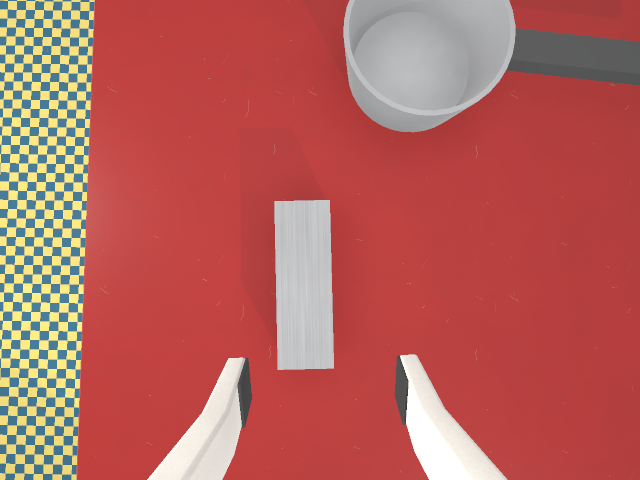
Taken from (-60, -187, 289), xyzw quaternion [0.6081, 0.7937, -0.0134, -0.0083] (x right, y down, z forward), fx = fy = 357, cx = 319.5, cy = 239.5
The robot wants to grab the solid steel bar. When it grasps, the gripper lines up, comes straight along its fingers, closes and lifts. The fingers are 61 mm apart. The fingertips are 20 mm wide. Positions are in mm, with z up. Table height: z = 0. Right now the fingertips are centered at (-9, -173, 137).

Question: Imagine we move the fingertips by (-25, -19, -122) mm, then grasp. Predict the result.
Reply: It's held firmly, and lifts cleanly.

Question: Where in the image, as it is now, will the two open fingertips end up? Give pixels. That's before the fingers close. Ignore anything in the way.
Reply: (265, 283) and (345, 281)

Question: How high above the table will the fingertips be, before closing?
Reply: 15 mm

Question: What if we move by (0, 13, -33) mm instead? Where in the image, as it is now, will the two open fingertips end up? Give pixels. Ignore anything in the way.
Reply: (287, 362) and (406, 359)

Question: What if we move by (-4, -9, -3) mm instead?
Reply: (234, 361) and (376, 358)

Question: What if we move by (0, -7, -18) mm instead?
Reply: (243, 360) and (372, 358)

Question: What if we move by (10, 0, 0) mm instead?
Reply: (244, 401) and (389, 398)
